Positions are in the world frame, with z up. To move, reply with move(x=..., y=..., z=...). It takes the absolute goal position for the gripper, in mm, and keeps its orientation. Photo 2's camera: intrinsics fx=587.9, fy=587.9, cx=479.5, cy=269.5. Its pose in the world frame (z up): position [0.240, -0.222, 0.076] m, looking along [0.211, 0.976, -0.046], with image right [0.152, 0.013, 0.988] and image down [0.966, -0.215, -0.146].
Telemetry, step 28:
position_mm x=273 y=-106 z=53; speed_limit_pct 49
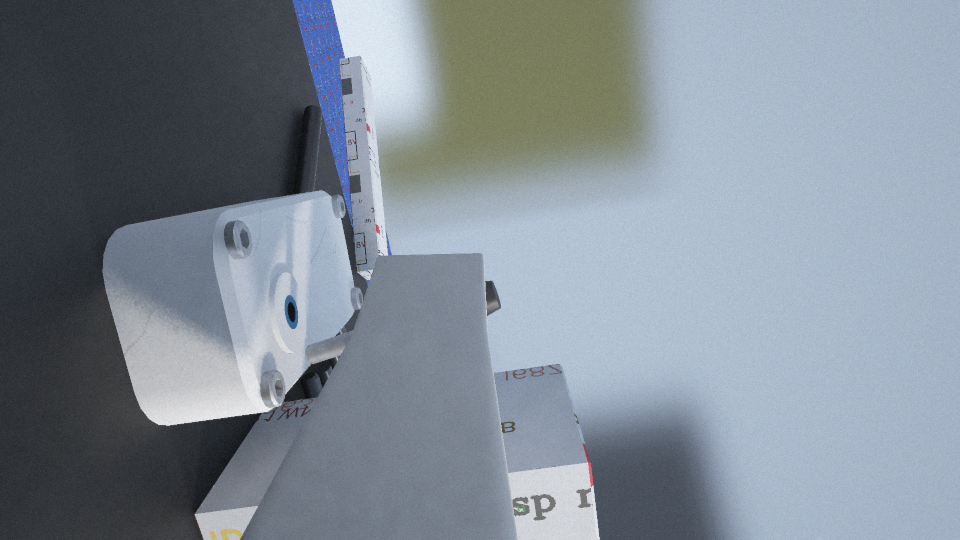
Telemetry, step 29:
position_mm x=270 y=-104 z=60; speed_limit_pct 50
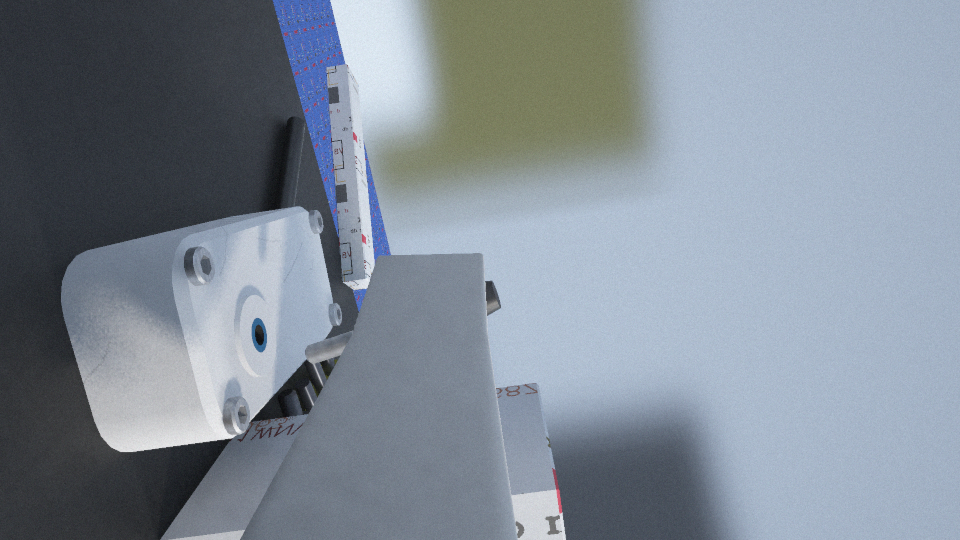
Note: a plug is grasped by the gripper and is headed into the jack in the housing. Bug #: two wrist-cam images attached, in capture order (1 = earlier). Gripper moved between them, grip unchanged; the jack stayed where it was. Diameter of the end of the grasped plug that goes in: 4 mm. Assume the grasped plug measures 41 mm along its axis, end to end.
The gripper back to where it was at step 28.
move(x=273, y=-106, z=53)
